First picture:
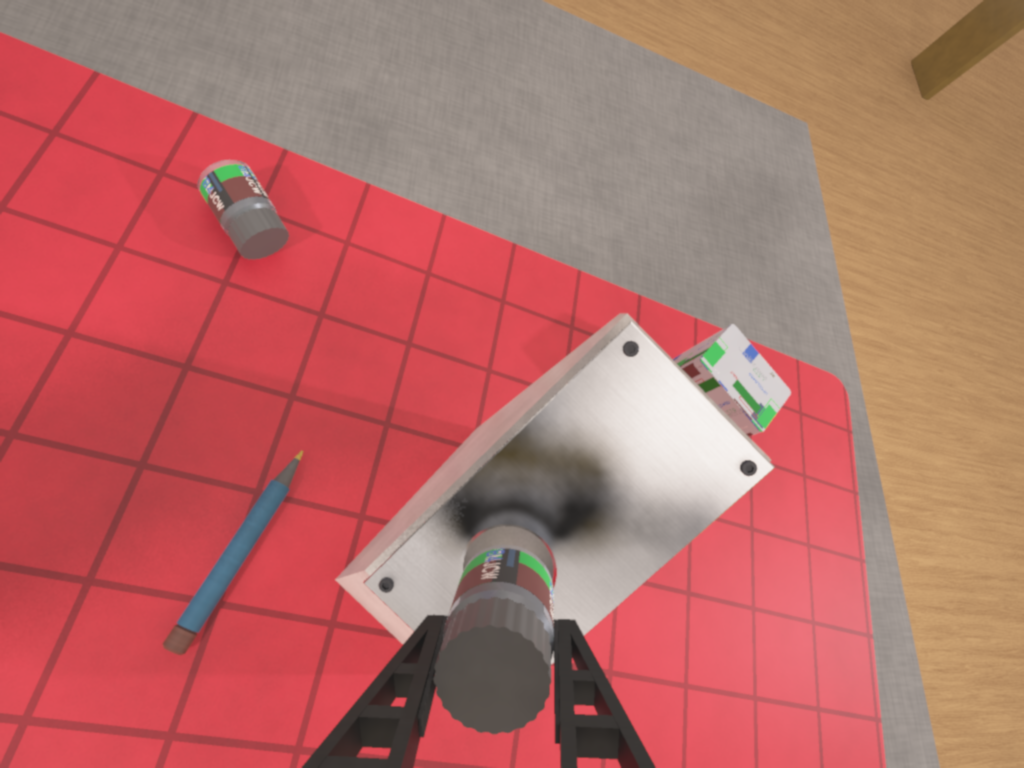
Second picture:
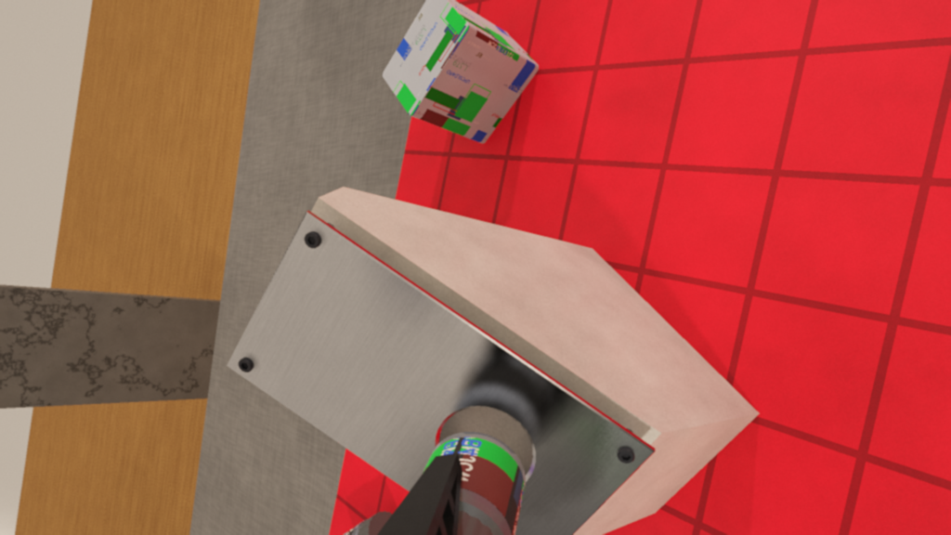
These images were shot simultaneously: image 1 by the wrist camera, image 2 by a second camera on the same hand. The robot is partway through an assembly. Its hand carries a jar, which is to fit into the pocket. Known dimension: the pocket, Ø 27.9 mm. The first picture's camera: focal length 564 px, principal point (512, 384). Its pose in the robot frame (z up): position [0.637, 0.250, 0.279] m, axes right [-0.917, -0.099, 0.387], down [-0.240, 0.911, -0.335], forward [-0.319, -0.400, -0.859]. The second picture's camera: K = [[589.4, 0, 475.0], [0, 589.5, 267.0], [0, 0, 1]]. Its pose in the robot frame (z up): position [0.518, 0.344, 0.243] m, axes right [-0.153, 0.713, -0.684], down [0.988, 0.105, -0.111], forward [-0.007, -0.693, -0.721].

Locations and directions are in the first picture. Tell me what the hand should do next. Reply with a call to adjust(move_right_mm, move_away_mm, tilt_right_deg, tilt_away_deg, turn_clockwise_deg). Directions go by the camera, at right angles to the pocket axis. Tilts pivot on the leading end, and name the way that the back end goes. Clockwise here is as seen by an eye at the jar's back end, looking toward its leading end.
adjust(-0.3, -0.1, 0, 0, 0)
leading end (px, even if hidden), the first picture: (506, 585)
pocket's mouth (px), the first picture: (507, 571)
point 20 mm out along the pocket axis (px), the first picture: (502, 605)
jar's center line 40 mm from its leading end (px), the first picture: (493, 674)
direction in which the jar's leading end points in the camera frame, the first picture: [0.07, -0.13, 0.99]
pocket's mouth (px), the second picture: (484, 451)
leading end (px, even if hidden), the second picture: (478, 469)
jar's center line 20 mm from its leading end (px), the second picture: (460, 521)
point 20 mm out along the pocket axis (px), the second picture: (468, 497)
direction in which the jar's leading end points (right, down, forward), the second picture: [0.22, -0.31, 0.93]
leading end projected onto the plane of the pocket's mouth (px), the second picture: (484, 450)
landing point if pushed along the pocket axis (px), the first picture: (508, 571)
